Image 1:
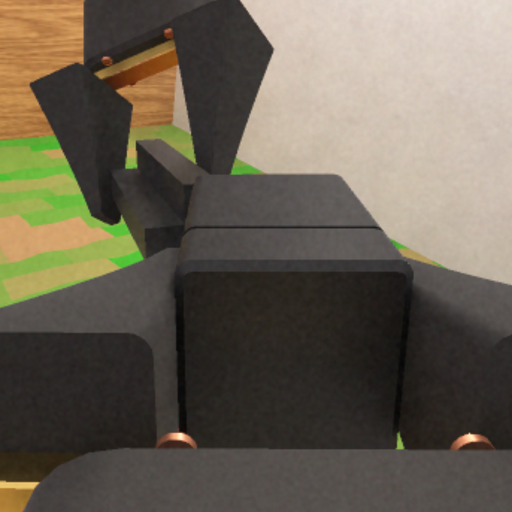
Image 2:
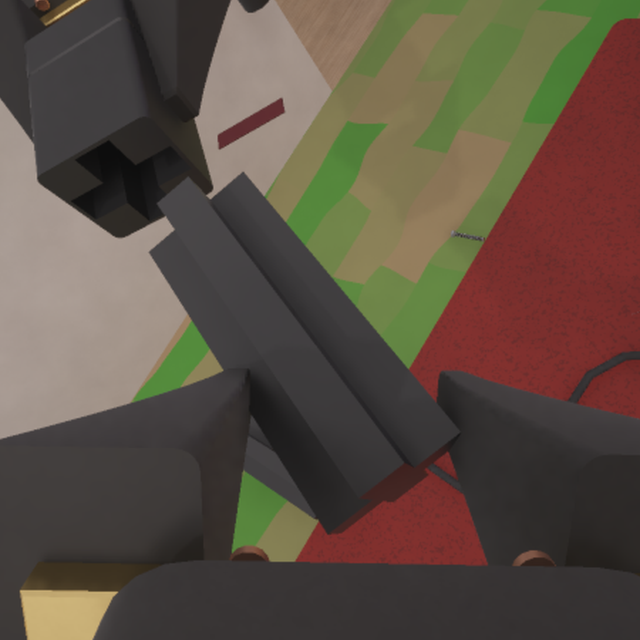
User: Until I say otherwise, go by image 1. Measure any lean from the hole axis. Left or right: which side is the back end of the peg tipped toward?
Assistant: Left
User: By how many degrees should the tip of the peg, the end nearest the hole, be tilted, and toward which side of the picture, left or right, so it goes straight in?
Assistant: 17.3° to the left
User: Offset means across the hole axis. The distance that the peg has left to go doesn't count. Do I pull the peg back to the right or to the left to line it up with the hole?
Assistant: right
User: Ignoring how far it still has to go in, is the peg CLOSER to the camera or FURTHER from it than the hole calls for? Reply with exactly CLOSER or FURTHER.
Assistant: FURTHER
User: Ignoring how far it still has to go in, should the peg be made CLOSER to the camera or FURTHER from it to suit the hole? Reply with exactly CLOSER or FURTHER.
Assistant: CLOSER
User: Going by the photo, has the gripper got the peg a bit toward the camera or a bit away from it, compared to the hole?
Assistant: A bit away from the camera, 5.5 mm.
